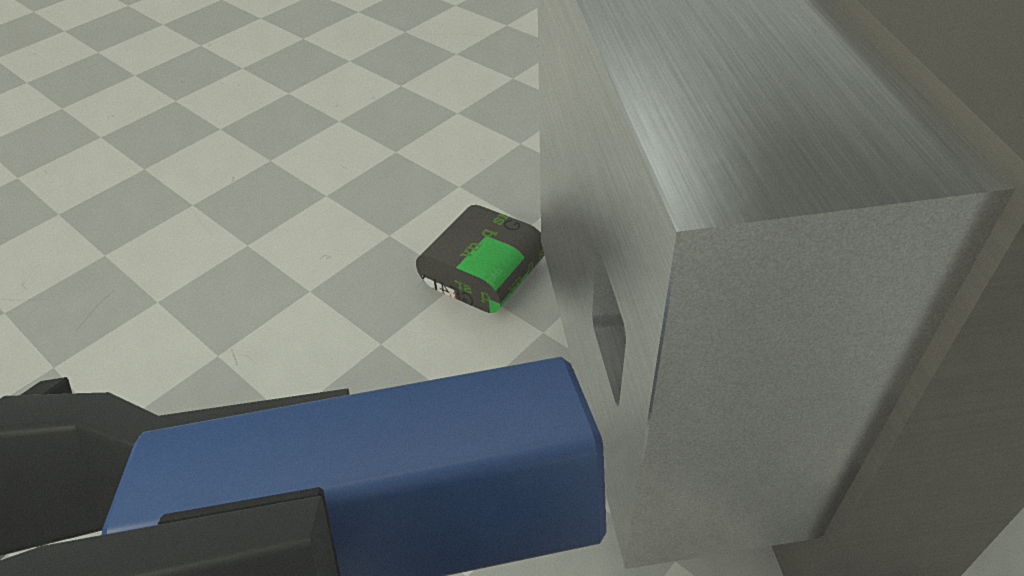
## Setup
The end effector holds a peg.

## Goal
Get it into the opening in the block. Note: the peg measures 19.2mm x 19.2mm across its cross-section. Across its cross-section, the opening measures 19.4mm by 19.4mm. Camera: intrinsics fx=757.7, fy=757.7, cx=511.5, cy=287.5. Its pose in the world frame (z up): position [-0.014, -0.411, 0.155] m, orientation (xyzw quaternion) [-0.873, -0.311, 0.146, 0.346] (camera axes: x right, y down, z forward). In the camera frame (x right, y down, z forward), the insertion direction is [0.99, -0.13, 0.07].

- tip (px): (587, 445)
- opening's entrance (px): (607, 326)
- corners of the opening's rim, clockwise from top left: (596, 239), (626, 332), (618, 413), (591, 322)
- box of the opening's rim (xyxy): [591, 239, 626, 413]
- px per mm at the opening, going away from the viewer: 1.3
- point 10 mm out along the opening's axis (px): (544, 335)
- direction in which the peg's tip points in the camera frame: [0.98, -0.17, 0.11]
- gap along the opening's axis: 7.9 mm
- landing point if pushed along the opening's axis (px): (644, 437)
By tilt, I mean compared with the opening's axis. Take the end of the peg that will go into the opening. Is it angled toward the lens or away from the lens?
Away from the lens
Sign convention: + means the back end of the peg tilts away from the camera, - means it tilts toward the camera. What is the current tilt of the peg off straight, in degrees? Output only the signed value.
-1.6
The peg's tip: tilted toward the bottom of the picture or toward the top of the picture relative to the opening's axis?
up
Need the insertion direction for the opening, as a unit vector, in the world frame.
[0.66, 0.75, 0.00]
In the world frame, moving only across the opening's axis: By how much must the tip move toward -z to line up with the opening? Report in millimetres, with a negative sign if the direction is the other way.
1.7
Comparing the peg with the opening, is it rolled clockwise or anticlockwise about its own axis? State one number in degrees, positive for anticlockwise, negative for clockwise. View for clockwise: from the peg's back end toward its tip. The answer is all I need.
15.1
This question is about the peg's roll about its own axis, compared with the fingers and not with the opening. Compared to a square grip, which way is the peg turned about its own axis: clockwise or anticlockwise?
clockwise
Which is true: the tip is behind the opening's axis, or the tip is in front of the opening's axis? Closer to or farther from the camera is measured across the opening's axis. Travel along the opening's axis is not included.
in front
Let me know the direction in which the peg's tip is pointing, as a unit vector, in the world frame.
[0.63, 0.78, 0.00]
